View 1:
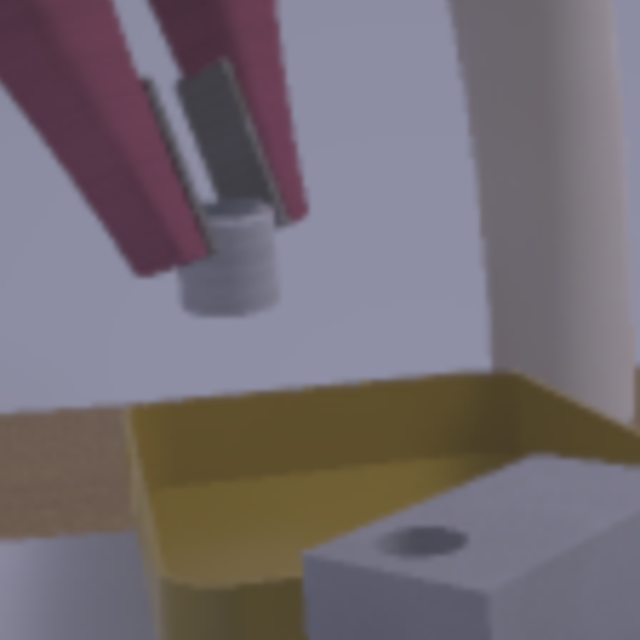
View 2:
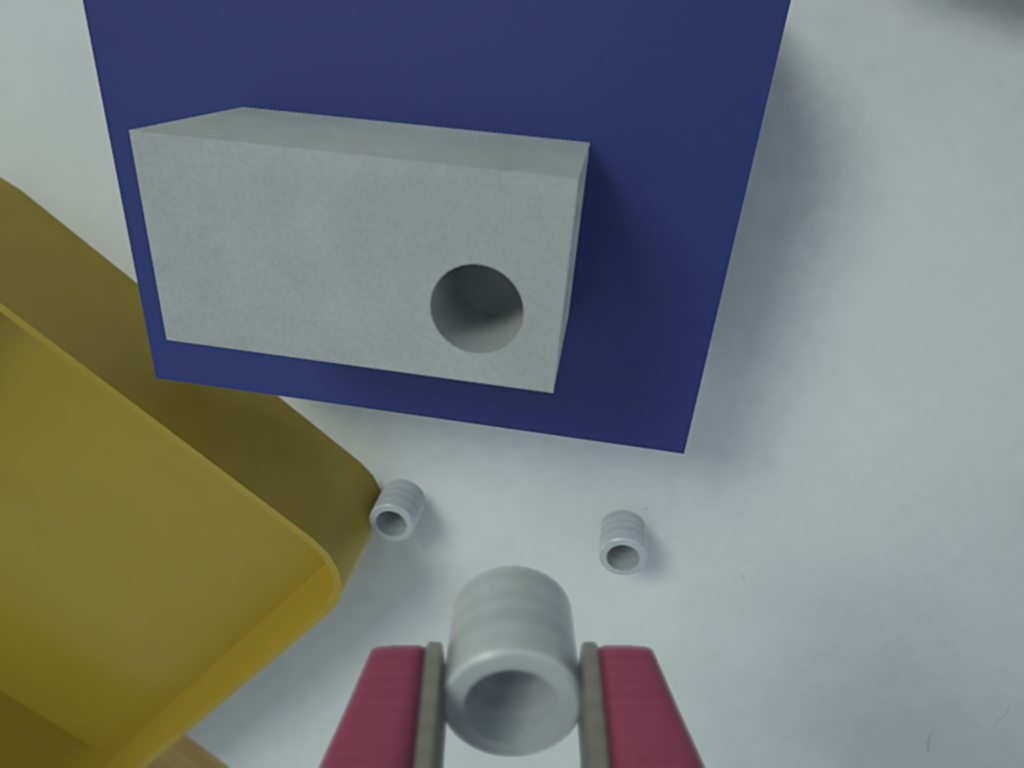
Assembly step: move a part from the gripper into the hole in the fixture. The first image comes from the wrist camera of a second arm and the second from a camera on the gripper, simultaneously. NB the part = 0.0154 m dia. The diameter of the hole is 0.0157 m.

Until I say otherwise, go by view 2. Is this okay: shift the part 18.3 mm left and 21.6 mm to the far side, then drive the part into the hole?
No. That move goes the wrong way. Tilt the part's rear end 6° left and 9° to the far side, pivoting on its leading end. Shift the part 18.3 mm left and 21.6 mm to the near side. Then guide it straight in.
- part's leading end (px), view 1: [231, 301]
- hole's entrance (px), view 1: [421, 541]
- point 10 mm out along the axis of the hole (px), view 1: [418, 482]
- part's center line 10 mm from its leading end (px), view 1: [225, 240]
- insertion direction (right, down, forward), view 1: [0.05, 0.96, 0.26]
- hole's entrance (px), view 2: [476, 310]
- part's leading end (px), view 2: [511, 615]
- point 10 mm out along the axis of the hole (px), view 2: [463, 334]
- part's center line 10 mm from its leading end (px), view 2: [511, 675]
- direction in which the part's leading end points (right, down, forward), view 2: [0.00, -0.36, 0.93]
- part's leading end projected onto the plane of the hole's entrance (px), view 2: [544, 447]
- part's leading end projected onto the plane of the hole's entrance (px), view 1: [251, 541]
